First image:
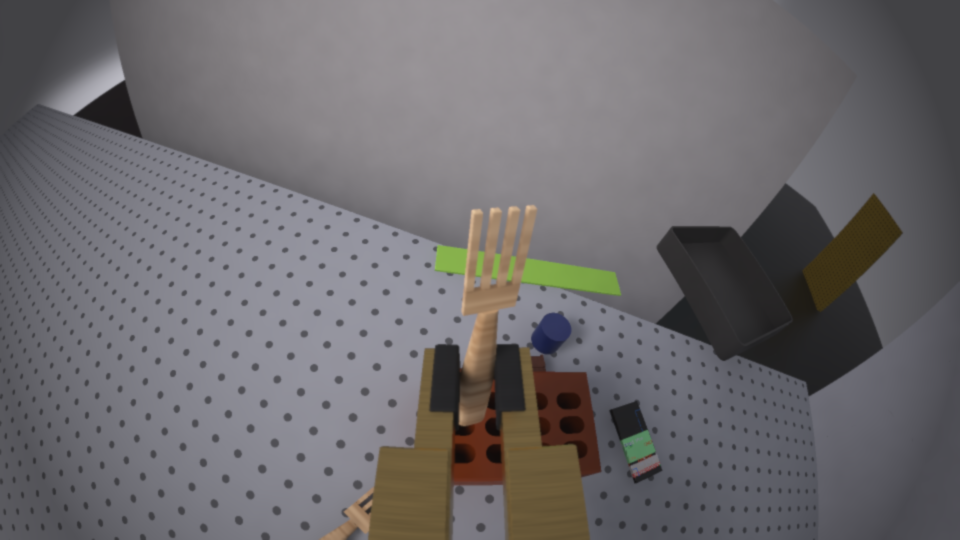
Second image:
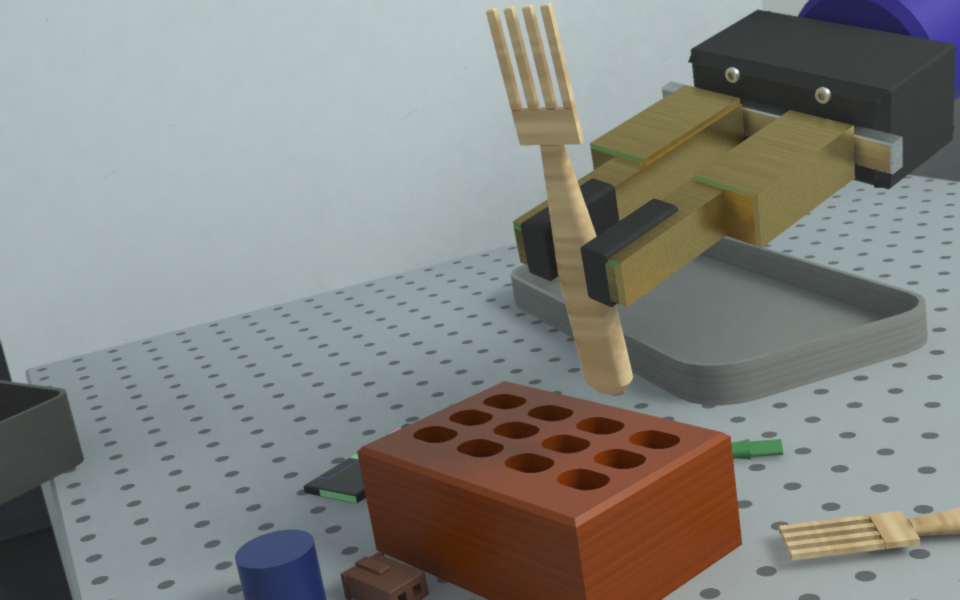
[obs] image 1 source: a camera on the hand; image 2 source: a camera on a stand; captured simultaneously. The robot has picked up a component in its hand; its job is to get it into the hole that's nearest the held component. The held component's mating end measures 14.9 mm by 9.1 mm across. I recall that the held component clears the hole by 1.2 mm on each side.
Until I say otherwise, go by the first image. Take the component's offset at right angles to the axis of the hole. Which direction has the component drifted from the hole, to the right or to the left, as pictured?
It has drifted to the right.

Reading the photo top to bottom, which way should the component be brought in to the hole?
Toward the top

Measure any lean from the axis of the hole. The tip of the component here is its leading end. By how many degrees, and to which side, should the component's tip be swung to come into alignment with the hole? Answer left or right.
5.9 degrees, left

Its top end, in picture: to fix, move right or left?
right

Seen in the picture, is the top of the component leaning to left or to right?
left

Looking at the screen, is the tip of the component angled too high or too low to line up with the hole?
Too low

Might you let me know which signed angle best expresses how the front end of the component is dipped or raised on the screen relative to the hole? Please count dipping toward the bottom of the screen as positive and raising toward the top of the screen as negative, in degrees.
+12.4°

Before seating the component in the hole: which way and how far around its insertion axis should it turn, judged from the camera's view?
clockwise 15.9°

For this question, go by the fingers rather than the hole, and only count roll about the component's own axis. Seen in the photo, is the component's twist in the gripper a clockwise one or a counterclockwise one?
It's a counterclockwise twist.

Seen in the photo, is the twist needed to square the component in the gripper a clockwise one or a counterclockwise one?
It's a clockwise twist.
